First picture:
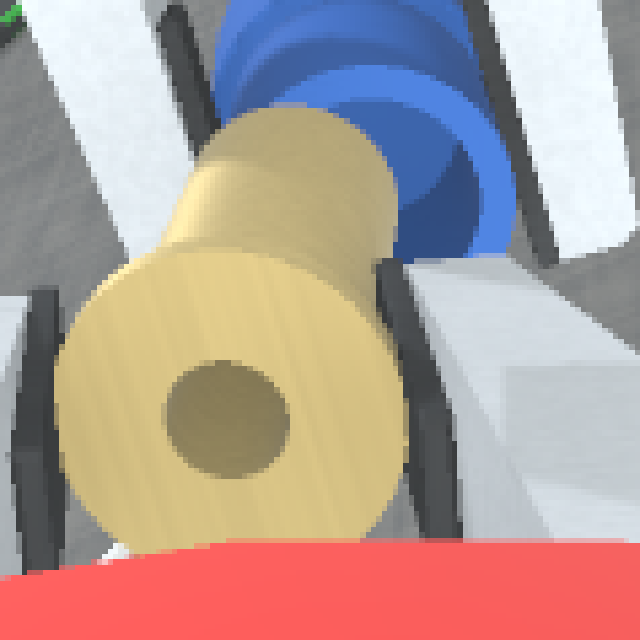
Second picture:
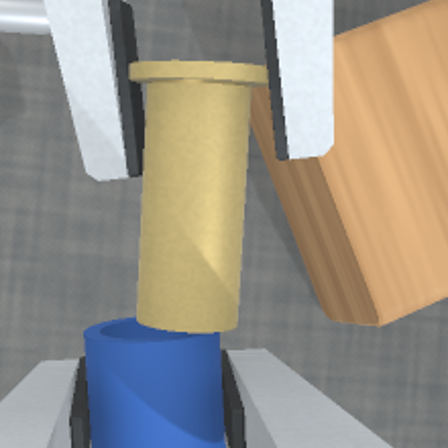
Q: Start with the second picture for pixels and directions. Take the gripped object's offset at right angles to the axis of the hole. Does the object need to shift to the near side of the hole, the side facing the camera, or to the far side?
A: far
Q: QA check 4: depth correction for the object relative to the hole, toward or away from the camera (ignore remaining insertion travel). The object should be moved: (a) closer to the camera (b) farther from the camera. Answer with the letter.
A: b
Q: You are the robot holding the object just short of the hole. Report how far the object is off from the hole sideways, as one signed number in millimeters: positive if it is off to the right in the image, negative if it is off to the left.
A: +5 mm
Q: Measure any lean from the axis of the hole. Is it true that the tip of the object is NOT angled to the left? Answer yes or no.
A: no
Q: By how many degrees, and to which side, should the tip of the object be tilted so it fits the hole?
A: 6° to the right
